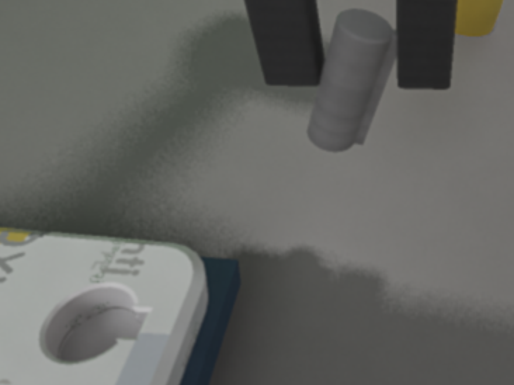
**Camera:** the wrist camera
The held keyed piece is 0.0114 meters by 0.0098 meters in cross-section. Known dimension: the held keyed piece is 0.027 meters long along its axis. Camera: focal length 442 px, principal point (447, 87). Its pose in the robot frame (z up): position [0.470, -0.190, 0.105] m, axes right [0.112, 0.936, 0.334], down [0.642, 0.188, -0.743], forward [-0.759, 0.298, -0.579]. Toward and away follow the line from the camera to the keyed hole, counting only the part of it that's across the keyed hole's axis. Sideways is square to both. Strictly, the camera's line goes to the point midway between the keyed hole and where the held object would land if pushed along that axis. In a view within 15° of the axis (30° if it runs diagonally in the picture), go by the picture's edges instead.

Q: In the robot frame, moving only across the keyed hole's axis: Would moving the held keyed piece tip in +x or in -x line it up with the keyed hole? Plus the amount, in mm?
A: +x, 29.1 mm

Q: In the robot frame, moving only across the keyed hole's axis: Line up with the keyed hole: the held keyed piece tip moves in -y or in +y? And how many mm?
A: -y, 32.3 mm

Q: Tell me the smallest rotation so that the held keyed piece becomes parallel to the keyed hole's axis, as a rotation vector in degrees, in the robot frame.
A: [6, 0, 0]

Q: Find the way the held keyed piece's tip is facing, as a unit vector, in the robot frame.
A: [0.01, -0.03, -1.00]

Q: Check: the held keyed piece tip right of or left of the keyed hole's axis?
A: Right

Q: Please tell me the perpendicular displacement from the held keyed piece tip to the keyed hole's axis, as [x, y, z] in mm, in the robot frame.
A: [29.1, -32.3, -2.2]

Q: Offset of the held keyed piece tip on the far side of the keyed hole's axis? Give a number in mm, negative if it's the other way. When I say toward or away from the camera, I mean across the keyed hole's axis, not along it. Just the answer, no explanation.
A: 18.9

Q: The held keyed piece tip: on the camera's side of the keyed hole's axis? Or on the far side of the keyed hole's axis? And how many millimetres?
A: Far side, 18.9 mm

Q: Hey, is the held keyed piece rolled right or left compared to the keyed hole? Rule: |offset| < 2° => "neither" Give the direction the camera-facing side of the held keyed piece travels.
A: neither

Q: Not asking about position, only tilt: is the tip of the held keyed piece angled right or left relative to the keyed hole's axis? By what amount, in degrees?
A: Left, 6°

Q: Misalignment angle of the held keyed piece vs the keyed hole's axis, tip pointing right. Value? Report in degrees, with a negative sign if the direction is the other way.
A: -6
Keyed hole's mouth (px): (91, 320)
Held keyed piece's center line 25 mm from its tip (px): (362, 35)
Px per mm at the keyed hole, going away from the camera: 6.5
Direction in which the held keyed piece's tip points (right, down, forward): [-0.36, 0.74, 0.57]
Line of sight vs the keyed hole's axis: 29°
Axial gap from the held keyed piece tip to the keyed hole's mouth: 16.4 mm
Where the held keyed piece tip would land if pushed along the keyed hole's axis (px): (323, 185)
